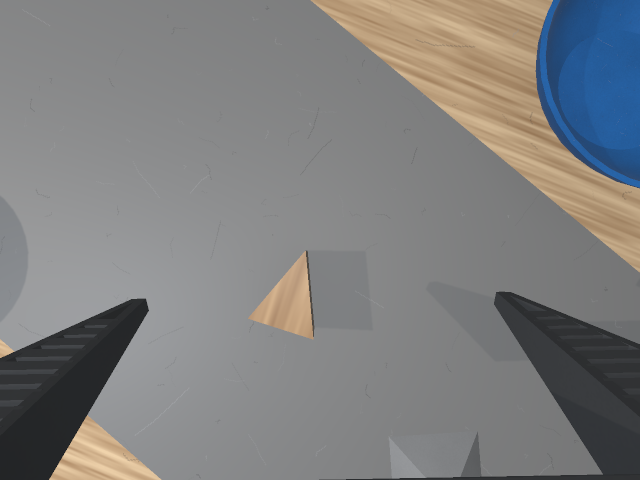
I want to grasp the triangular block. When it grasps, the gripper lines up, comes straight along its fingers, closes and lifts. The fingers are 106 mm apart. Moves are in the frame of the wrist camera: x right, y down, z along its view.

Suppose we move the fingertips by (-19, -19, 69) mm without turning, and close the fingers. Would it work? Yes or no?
No
